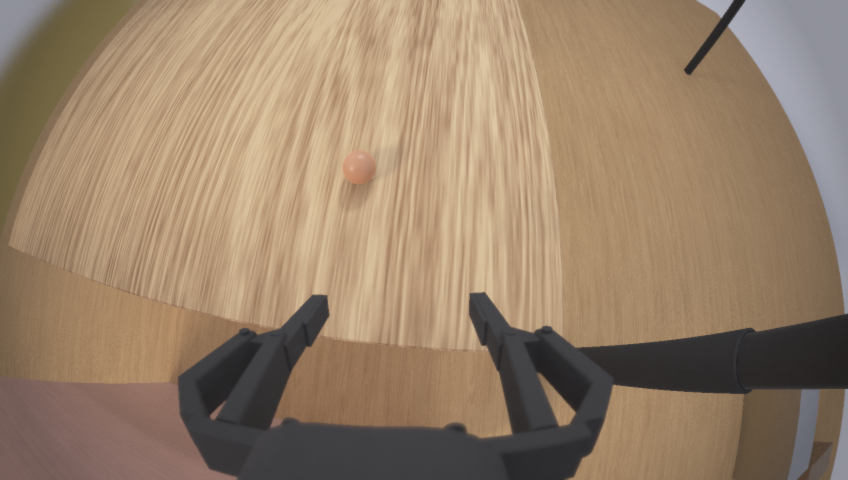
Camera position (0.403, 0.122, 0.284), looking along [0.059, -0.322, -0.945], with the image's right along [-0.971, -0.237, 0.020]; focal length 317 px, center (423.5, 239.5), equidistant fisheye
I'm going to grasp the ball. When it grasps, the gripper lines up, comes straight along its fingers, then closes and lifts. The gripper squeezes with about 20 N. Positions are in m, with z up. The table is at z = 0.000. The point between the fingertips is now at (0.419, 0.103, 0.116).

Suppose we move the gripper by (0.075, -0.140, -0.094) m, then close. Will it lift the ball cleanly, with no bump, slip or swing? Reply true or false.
true
